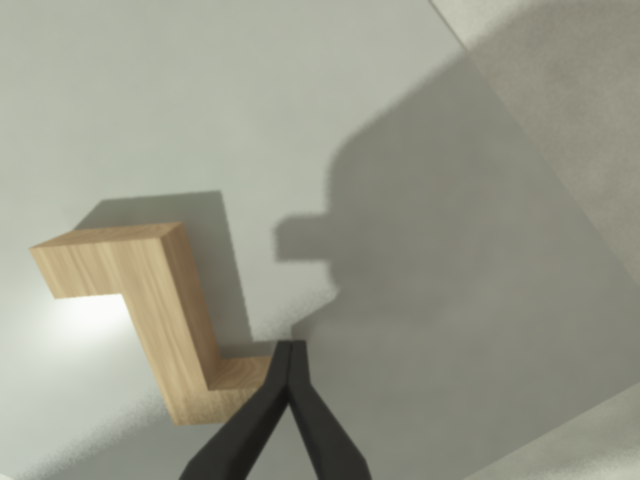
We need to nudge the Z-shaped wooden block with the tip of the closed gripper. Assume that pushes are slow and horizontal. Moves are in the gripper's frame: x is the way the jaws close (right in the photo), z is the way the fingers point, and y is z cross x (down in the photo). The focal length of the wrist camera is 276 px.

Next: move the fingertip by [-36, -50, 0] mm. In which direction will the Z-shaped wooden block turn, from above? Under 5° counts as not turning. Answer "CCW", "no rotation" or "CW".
CCW
